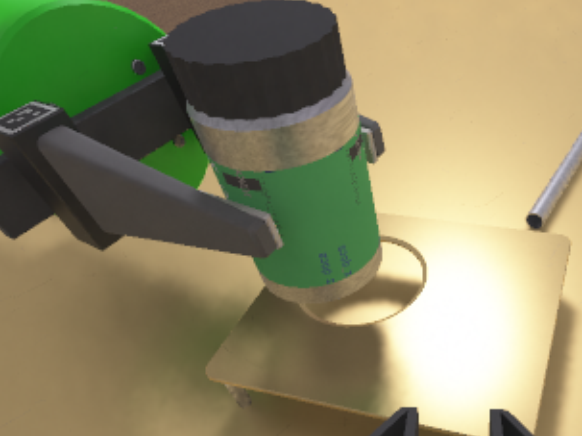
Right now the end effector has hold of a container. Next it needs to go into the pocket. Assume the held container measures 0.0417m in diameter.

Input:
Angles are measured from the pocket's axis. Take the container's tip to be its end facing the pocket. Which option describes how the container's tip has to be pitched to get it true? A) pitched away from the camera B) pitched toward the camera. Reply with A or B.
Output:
B
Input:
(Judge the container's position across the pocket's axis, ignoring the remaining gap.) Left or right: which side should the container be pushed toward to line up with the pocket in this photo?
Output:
right
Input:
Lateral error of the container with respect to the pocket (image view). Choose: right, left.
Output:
Left
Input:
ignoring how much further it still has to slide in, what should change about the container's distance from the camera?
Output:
make it farther
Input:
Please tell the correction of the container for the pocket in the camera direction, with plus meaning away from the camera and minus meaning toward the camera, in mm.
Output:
+13.5 mm
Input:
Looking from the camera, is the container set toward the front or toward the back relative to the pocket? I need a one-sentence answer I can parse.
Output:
It is set toward the front.
